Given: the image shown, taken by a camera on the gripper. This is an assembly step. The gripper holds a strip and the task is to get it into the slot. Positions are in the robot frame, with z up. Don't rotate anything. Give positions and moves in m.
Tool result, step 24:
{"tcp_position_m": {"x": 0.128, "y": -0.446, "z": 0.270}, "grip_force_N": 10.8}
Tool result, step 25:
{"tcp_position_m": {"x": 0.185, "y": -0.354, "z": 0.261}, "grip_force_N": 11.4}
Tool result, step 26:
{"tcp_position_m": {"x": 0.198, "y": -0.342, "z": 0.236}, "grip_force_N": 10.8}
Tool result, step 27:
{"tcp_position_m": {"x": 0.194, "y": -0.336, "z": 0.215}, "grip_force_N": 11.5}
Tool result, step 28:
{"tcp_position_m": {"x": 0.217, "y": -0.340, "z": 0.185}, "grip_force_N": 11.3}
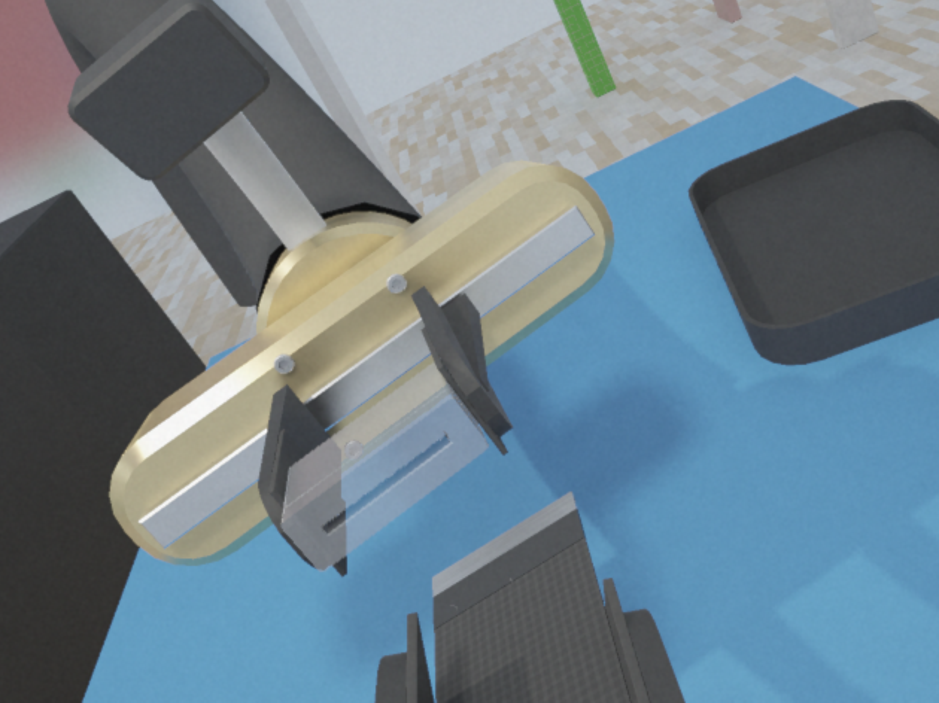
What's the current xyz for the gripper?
{"x": 0.217, "y": -0.340, "z": 0.185}
